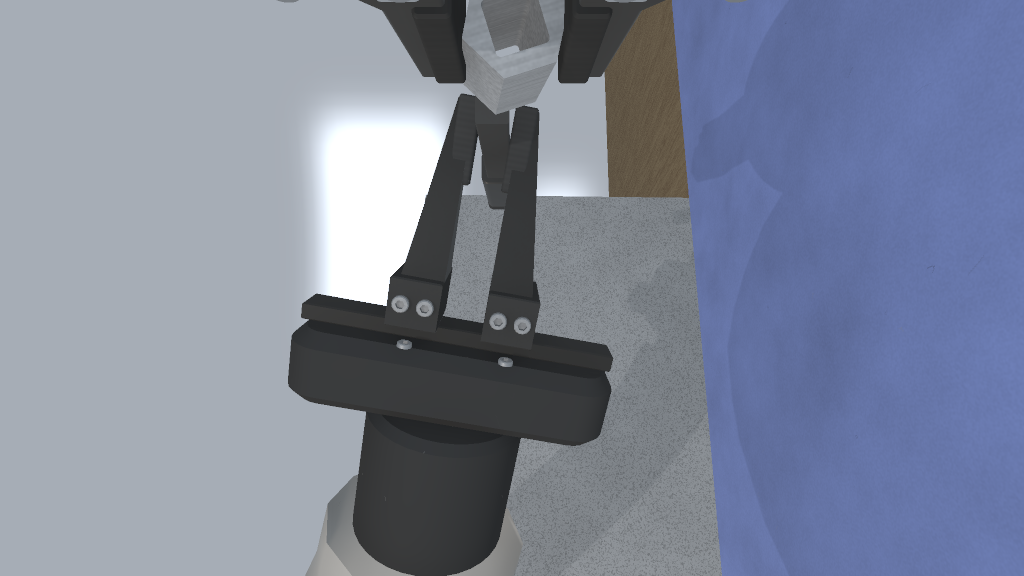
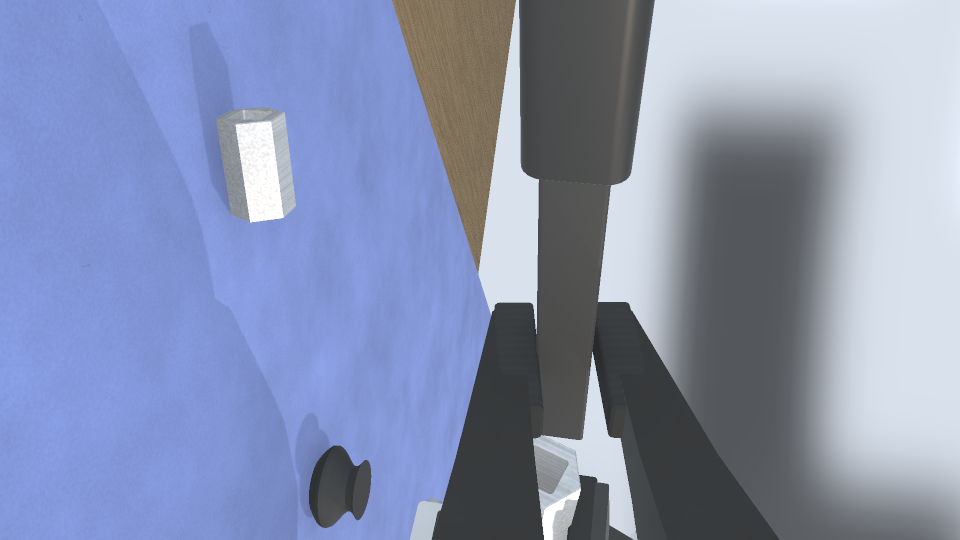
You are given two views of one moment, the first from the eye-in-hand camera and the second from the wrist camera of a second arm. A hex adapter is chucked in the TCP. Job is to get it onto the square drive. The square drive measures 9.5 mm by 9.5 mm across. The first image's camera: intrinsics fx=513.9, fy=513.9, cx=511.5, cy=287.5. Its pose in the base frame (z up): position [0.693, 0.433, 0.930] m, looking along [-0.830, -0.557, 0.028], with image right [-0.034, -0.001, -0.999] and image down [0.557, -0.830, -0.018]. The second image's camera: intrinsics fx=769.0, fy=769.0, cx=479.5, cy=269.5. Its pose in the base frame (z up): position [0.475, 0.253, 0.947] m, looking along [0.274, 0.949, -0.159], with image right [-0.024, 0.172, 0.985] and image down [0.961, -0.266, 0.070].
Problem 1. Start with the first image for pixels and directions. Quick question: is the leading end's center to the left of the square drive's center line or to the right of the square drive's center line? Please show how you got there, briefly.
Leading end at [504, 72], square drive at [492, 106]
Gap along the axis ≈ 23.8 mm
Pushed straight on, it lands at [505, 108]
Its miss has a component of 13.1 px to the right
Scale that way ≈ 3.59 px/mm
Offset = 13.1 / 3.59 = 3.6 mm
Answer: Right

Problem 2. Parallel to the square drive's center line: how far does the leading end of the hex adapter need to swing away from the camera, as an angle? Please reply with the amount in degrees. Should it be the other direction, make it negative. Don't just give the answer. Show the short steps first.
If it were straight, the hex adapter would be seen about 23° from end-on
It's seen about 16° from end-on
Its rear end leans 23 - 16 = 7° nearer to the camera, so its leading end points further from the camera
Answer: -7

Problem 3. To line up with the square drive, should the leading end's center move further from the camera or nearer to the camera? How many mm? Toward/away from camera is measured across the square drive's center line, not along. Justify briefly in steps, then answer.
The first image: leading end at [504, 72], square drive at [492, 106]
The second image: leading end at [541, 468], square drive at [561, 416]
Let g be the gap along the axis, d the offset away from the first image's camera, and s the offset to the right in the first image
s ≈ 3.7 mm
In the first image it looks 7.2 mm out along the axis: 0.33 g + 0.94 d - 0.03 s = 7.2
In the second image it looks 11.9 mm out along the axis: 0.5 g - 0.86 d - 0.11 s = 11.9
Solving: g = 23.7 mm, d = -0.5 mm
Answer: 0.5 mm further

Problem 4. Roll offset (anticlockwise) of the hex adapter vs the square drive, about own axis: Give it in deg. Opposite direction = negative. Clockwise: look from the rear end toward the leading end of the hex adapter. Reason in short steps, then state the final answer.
Across its leading end, its midline runs from [466, 84] to [541, 60]
Matched to the square drive, that would run from [464, 71] to [543, 73]
So it's rolled about 18° anticlockwise
Answer: 18

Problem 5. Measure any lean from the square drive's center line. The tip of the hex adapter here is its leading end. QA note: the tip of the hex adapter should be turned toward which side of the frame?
Right

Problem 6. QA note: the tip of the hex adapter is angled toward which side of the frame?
Left

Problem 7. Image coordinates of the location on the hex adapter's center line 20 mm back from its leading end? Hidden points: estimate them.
[510, 41]

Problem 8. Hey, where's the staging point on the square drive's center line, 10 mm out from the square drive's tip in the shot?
[490, 93]

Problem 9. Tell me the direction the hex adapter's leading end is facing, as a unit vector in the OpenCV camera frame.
[-0.08, -0.12, 0.99]

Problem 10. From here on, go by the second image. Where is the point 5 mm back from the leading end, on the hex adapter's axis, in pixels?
[538, 480]

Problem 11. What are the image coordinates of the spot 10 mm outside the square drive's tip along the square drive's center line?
[559, 440]

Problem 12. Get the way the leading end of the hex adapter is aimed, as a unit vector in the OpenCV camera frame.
[0.05, -0.72, -0.69]

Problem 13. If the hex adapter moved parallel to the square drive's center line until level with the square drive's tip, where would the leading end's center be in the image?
[542, 415]

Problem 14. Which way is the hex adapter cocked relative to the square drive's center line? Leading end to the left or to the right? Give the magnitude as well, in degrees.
5° right
